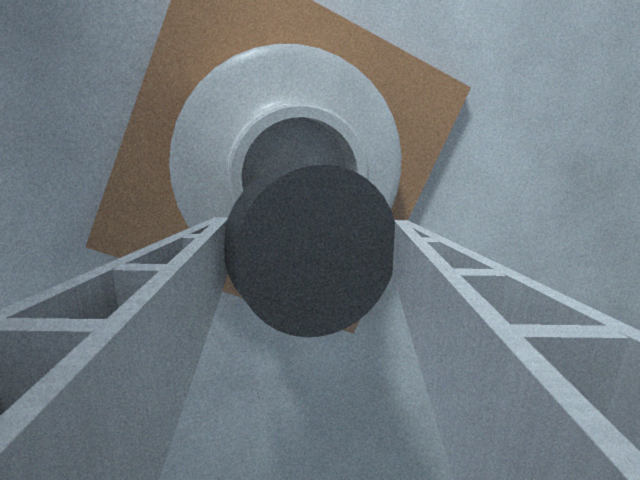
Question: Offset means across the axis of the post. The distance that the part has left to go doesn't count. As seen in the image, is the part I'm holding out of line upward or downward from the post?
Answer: downward
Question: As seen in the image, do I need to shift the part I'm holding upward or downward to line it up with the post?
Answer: upward
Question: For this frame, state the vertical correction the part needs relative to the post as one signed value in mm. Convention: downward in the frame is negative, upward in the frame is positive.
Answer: +20.3 mm
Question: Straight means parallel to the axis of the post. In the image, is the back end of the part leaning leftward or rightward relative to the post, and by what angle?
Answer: Rightward, 11°
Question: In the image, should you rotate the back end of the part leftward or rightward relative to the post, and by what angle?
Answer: Leftward, 11°
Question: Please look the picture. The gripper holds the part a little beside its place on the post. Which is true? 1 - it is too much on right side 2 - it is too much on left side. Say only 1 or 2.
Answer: 2
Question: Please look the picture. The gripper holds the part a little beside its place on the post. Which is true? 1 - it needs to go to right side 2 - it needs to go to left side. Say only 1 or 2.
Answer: 1
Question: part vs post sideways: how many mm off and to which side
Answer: 0.9 mm, left
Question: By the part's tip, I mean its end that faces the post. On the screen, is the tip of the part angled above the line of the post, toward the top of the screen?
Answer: No
